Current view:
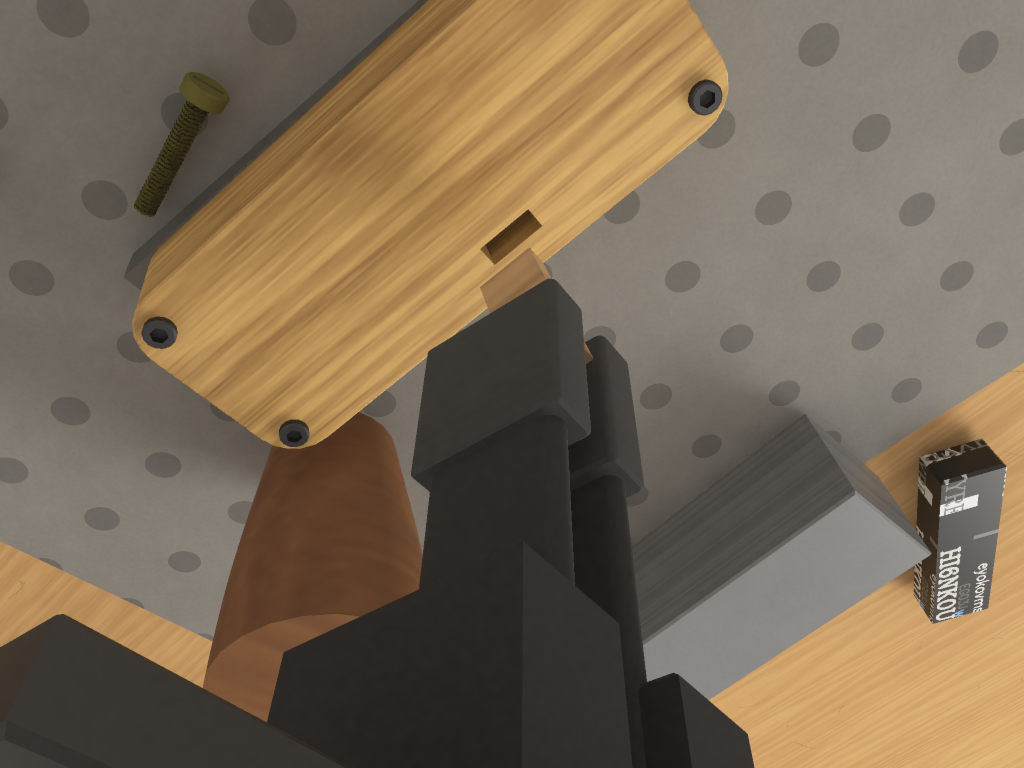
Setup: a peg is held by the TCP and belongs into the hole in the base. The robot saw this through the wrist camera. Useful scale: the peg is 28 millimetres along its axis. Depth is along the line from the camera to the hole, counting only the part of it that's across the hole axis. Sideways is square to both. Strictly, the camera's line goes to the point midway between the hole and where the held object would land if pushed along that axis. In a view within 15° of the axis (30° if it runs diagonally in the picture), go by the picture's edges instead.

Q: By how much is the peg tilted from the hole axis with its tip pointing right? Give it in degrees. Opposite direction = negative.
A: +0.6
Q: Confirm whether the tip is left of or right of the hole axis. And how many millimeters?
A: 2.7 mm left
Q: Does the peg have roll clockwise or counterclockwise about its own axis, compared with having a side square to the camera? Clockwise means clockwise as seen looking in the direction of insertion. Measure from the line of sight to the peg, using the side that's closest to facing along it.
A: counterclockwise
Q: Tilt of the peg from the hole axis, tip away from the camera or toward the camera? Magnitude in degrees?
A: 0.8 degrees toward
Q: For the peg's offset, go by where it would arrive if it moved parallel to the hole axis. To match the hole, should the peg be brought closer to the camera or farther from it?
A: Closer
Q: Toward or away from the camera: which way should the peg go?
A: Toward the camera
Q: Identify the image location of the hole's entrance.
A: (511, 237)
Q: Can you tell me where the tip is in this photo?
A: (511, 275)
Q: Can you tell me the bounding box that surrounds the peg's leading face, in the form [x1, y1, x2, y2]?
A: [479, 247, 543, 302]
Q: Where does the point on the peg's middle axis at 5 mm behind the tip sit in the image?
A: (518, 289)
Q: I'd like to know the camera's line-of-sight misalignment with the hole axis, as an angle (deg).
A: 27.0
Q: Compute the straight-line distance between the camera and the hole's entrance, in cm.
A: 14.7 cm
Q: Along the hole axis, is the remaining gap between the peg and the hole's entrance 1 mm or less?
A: no
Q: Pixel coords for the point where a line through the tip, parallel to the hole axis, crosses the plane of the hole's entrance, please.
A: (498, 247)
